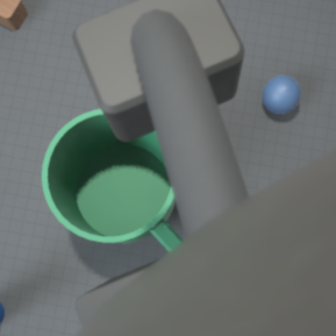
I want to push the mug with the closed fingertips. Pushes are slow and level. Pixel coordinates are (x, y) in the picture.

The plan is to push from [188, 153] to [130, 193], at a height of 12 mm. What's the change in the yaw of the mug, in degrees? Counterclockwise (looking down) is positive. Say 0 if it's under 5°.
0
